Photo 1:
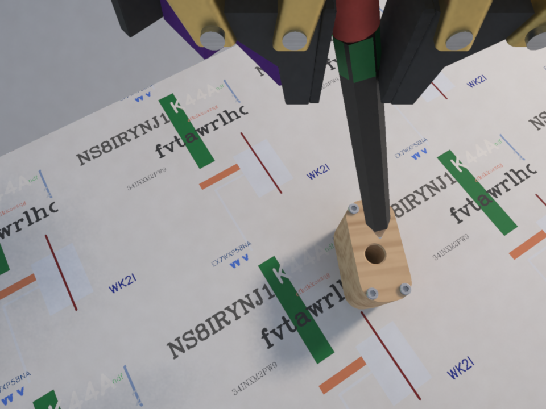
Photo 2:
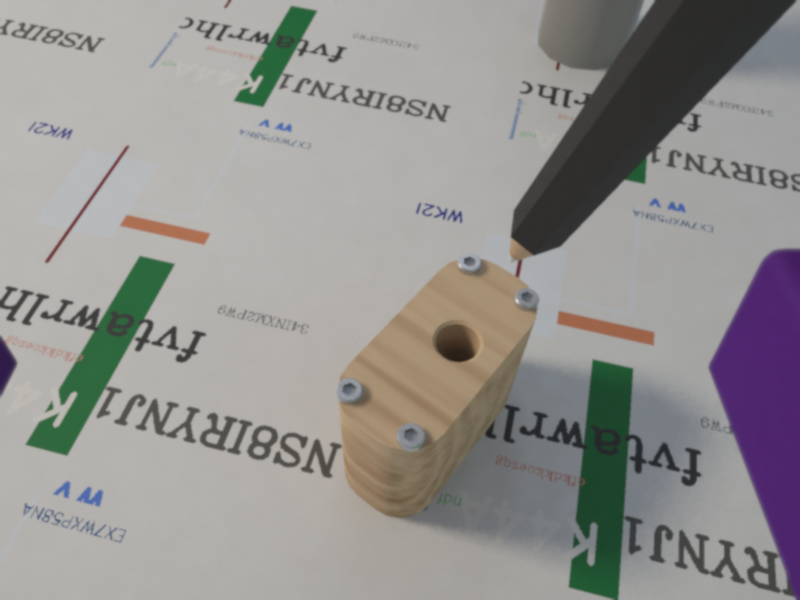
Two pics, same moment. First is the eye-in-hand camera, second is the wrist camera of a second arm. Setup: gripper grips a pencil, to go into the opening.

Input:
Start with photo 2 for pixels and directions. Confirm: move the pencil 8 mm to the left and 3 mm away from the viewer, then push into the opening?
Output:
No. Tilt the pencil's tail end 9° to the left and 18° away from the viewer, pivoting on its leading end. Then make that move, and slide it straight in.
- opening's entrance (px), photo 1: (375, 254)
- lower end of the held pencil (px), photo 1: (380, 238)
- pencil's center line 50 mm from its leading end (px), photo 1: (373, 182)
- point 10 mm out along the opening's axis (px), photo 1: (379, 250)
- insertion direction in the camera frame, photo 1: [0.00, 0.35, 0.94]
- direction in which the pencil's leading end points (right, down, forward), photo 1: [0.29, 0.49, 0.82]
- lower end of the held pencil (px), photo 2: (511, 260)
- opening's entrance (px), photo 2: (458, 341)
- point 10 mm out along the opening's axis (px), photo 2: (462, 320)
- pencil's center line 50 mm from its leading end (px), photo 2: (604, 144)
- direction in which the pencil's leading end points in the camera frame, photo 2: [-0.12, 0.27, 0.96]
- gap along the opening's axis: 41 mm
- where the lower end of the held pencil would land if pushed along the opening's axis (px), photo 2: (485, 358)
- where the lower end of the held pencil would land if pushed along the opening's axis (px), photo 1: (361, 256)
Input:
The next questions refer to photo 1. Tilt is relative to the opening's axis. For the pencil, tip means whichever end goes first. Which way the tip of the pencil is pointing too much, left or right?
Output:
It points too much to the right.
